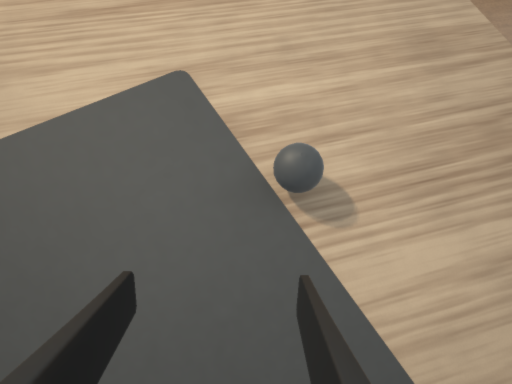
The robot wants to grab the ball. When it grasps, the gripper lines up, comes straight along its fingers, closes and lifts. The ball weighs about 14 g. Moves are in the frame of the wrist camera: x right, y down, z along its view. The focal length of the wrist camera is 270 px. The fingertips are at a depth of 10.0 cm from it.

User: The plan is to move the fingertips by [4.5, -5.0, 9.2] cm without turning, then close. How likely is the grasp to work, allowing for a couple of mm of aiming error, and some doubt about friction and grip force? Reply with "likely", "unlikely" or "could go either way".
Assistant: likely

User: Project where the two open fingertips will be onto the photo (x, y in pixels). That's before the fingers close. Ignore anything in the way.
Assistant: [257, 172] and [340, 175]

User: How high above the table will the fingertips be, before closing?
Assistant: 1.8 cm

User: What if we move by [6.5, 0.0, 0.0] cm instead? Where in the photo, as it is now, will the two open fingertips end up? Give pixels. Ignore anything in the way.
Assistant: [313, 290] and [472, 294]

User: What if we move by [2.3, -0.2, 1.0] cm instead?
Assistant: [202, 275] and [348, 278]

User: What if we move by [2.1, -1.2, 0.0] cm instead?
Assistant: [193, 259] and [354, 263]

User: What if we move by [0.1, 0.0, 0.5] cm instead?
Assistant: [144, 285] and [298, 289]

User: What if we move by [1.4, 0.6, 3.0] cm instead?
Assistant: [191, 280] and [316, 282]

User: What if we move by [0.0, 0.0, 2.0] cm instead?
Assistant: [155, 274] and [290, 277]
